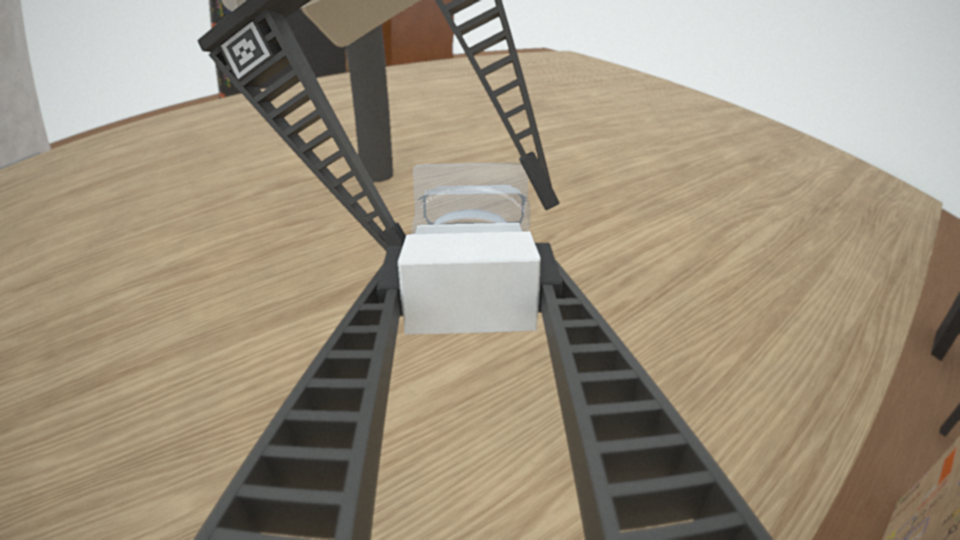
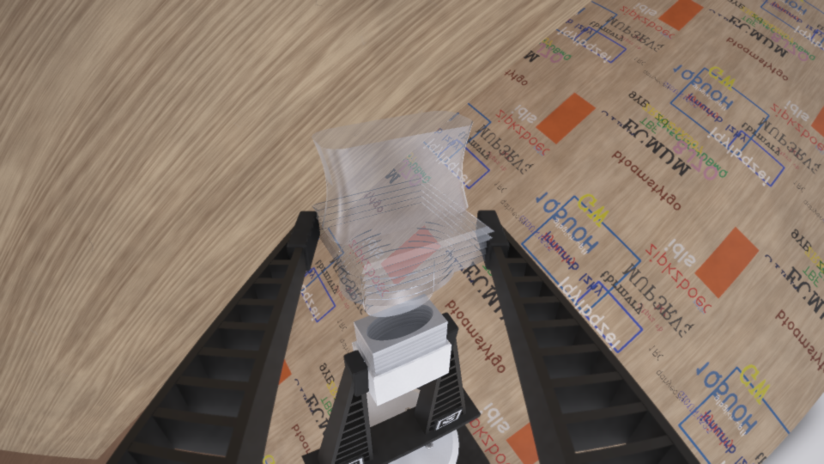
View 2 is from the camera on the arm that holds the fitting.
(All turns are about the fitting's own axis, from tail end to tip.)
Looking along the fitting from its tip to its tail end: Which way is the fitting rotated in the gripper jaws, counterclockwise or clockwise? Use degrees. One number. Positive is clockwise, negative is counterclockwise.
27

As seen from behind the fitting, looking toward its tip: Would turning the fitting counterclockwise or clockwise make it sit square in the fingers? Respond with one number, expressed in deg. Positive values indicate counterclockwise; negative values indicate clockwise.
-27

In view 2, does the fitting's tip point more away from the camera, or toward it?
away

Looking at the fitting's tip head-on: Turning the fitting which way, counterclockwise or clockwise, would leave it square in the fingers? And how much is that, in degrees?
counterclockwise, 27 degrees
